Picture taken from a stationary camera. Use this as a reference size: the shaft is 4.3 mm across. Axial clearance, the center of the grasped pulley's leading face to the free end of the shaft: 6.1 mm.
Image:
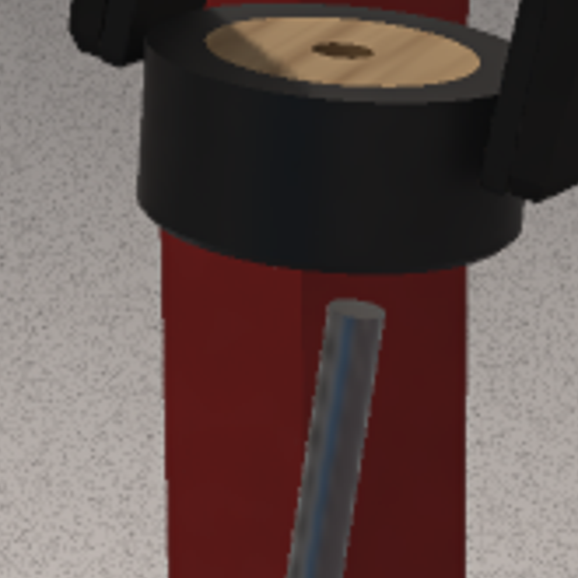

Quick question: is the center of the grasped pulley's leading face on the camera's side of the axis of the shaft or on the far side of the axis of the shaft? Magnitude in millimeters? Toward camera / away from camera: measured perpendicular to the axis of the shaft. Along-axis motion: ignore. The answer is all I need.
Far side, 2 mm
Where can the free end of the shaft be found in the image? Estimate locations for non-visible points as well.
(356, 309)
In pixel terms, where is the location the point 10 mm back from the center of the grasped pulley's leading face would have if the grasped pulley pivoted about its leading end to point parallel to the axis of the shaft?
(348, 90)
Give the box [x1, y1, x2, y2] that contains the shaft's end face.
[328, 299, 385, 318]
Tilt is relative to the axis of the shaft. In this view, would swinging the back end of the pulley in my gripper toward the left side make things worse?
Yes
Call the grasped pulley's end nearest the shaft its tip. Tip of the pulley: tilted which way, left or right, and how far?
4° to the right
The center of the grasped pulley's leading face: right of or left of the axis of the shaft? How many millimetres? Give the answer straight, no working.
Left, 3 mm
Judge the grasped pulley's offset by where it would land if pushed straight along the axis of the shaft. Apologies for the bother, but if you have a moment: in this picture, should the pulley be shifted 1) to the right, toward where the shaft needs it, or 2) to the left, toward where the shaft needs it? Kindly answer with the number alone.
1
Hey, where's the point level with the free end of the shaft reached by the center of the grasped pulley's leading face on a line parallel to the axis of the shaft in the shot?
(317, 295)
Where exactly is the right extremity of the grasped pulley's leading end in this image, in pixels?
(521, 236)
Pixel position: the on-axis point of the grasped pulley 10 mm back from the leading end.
(339, 89)
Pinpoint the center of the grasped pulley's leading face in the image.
(329, 218)
